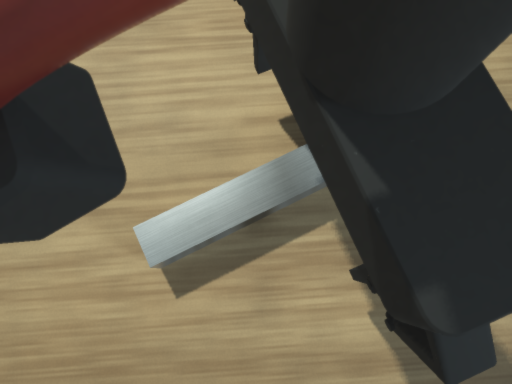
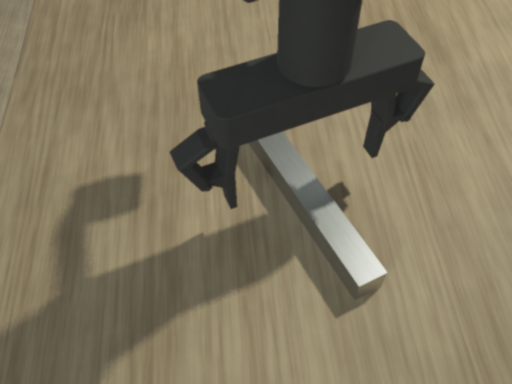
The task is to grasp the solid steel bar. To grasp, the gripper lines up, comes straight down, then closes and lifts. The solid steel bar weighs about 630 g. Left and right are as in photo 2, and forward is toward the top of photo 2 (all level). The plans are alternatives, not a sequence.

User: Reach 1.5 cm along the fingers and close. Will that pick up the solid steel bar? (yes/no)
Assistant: yes

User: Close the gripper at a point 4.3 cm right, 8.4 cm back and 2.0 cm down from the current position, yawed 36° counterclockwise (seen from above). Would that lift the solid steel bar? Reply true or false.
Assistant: false

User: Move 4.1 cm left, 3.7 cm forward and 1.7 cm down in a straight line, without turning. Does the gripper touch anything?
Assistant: No

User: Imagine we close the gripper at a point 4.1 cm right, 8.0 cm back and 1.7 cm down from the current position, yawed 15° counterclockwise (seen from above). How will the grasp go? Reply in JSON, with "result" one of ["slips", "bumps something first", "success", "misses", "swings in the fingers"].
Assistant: {"result": "swings in the fingers"}

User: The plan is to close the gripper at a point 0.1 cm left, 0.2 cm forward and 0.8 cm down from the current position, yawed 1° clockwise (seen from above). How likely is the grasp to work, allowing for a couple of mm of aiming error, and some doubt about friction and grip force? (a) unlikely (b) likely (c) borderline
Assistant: c
